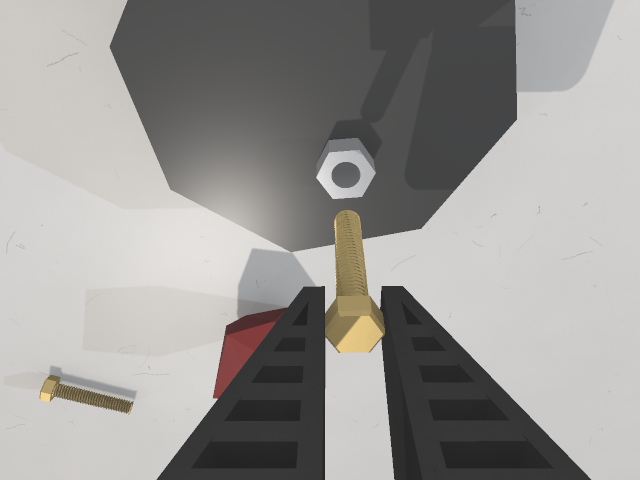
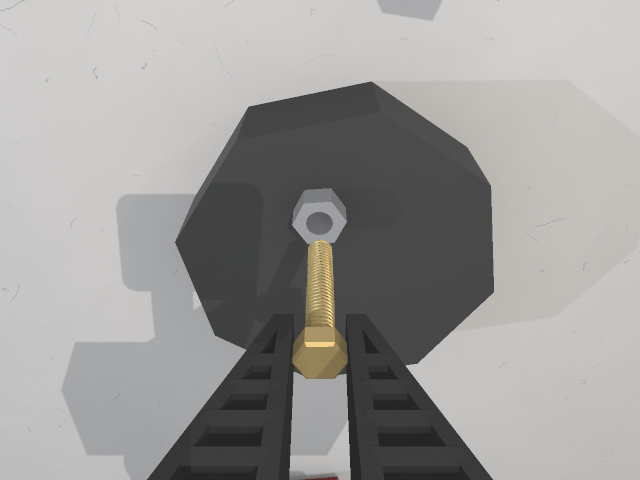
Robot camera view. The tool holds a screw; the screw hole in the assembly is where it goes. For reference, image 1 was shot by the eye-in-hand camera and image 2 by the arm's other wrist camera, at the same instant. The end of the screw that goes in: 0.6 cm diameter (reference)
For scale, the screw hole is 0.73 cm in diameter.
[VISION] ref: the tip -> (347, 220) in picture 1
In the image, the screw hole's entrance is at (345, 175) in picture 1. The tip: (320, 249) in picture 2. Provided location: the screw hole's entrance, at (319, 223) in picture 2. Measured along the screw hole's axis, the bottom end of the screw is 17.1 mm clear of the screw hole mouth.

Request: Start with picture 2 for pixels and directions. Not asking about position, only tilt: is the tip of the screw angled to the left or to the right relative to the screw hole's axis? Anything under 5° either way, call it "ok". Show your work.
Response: Tip at (320, 249)
30 mm back along its center line: (320, 337)
If it were straight, that would be at (320, 337)
The difference has a component of 0.0 px to the left
At about 5.23 px/mm, that's 0.0 / 5.23 = 0.0 mm
Its tail end leans asin(0.0 / 30) = 0° that way
So: ok

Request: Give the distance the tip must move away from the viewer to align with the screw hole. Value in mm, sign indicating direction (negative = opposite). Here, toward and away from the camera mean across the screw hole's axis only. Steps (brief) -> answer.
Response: Picture 2: tip at (320, 249), screw hole at (319, 223)
Picture 1: tip at (347, 220), screw hole at (345, 175)
Let g be the gap along the axis, d the offset away from picture 2's camera, and s the offset to the right in picture 2
s ≈ 0.2 mm
In picture 2 it looks 6.2 mm out along the axis: 0.52 g + 0.86 d = 6.2
In picture 1 it looks 10.1 mm out along the axis: 0.44 g - 0.9 d - 0.07 s = 10.1
Solving: g = 16.9 mm, d = -3.0 mm
So: 3.0
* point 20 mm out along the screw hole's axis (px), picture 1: (348, 215)
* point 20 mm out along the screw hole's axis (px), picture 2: (319, 266)
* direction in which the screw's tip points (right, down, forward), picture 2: [0.00, -0.54, 0.84]
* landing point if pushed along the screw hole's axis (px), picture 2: (320, 213)
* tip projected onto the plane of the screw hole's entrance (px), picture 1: (345, 186)
